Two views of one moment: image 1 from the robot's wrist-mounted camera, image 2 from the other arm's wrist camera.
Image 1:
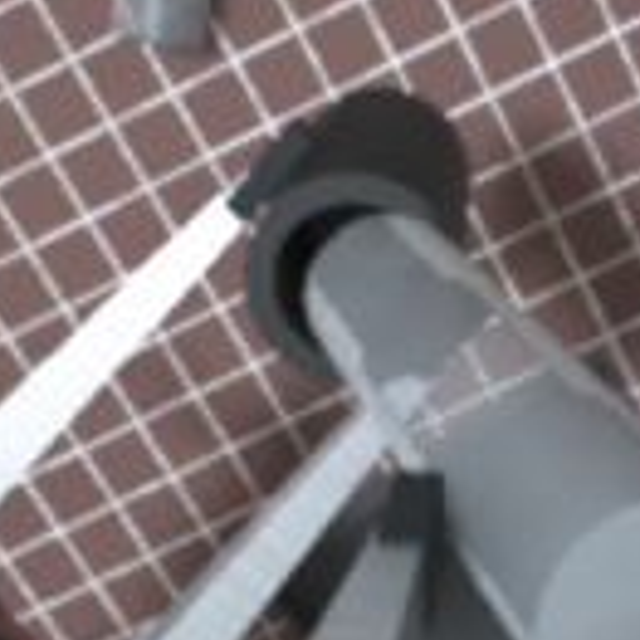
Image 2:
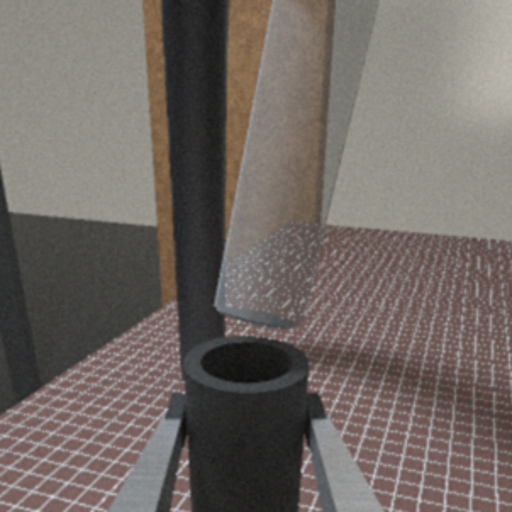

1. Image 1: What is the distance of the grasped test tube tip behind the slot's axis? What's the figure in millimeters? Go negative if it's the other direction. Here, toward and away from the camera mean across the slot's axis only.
-3.1
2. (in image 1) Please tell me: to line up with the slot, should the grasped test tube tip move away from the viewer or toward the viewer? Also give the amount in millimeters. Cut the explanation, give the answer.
3.1 mm away
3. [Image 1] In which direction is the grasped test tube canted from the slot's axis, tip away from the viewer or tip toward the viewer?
Away
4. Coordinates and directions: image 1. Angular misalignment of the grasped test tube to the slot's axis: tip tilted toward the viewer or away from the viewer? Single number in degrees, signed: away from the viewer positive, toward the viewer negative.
5
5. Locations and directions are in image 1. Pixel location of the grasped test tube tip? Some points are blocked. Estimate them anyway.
(385, 292)
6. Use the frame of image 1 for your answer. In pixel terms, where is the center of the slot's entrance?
(354, 283)
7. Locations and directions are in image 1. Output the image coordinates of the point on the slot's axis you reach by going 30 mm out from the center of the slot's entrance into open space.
(338, 342)
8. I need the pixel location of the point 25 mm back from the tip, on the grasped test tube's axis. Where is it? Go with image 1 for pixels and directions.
(426, 340)
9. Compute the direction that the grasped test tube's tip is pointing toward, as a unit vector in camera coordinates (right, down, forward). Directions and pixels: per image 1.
[-0.33, -0.37, 0.87]
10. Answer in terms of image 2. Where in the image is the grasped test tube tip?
(257, 317)
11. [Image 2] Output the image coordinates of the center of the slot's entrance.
(246, 361)
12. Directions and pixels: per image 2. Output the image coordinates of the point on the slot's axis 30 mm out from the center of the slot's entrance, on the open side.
(247, 254)
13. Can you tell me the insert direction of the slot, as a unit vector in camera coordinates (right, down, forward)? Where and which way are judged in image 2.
[-0.02, 0.87, 0.50]
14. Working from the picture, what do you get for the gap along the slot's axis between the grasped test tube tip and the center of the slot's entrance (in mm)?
11.0
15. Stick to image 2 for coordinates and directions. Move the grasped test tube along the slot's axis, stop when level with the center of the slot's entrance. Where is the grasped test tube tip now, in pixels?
(256, 353)
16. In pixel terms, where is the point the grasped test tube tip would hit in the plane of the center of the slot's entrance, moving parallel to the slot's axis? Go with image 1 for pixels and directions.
(390, 272)
